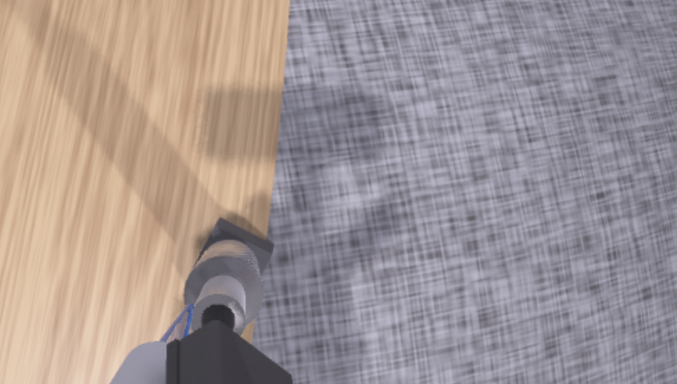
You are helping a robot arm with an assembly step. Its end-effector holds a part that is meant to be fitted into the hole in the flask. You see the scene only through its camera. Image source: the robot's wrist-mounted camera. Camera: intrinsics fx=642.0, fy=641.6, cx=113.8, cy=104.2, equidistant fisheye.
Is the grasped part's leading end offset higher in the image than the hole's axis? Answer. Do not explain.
yes
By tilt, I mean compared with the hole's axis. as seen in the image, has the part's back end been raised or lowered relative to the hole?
it's been lowered.
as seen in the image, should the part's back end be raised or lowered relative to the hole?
it should be raised.
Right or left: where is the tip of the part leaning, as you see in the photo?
right
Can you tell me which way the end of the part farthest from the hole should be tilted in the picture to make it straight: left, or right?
Right
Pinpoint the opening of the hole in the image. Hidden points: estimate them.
(217, 320)
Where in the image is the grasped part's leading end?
(190, 306)
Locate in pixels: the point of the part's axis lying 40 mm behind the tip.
(158, 377)
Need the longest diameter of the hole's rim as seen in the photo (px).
35 px
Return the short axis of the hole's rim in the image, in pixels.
34 px
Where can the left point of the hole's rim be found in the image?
(200, 320)
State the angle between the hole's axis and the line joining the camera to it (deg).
11 deg
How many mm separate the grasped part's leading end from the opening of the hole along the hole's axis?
Hard to tell when looking along the axis: about 15 to 33 mm. A look from the side would help.
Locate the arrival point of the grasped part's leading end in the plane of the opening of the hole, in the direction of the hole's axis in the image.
(198, 289)
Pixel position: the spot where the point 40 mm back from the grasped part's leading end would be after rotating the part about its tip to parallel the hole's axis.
(169, 348)
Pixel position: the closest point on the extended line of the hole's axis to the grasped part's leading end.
(213, 343)
